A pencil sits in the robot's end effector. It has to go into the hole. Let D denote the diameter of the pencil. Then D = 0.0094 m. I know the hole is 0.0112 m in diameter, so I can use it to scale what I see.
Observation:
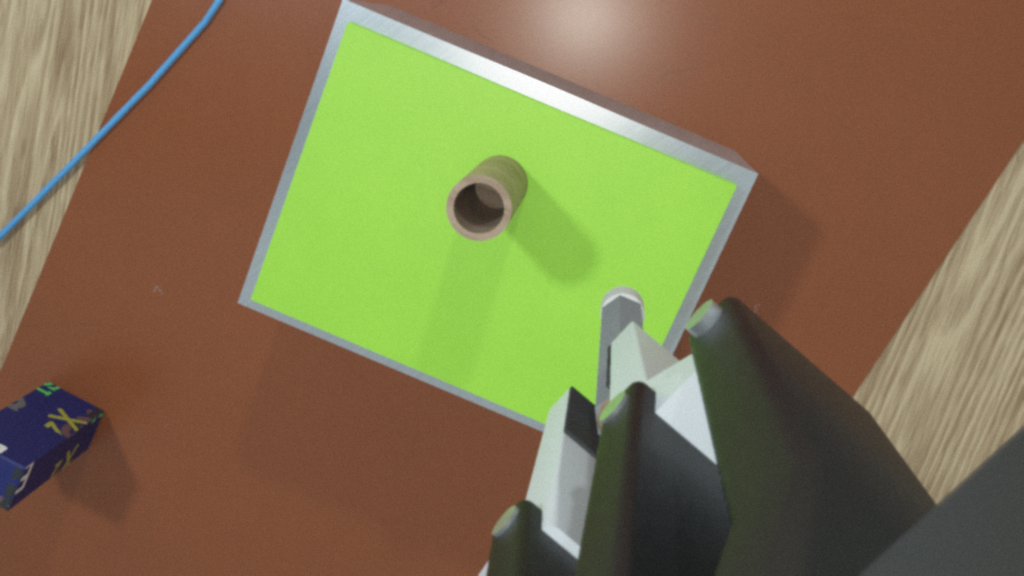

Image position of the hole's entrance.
[478, 208]
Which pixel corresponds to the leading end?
[622, 305]
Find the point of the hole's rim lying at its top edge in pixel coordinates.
[478, 182]
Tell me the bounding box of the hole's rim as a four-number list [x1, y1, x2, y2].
[453, 182, 504, 233]
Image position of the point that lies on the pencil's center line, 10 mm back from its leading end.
[622, 317]
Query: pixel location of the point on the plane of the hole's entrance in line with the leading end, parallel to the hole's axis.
[622, 305]
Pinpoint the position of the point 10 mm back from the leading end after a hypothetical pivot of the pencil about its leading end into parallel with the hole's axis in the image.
[622, 317]
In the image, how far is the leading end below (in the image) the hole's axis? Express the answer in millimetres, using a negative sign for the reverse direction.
21
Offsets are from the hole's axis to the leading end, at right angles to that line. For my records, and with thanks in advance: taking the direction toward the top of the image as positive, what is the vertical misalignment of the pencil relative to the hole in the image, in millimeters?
-21 mm
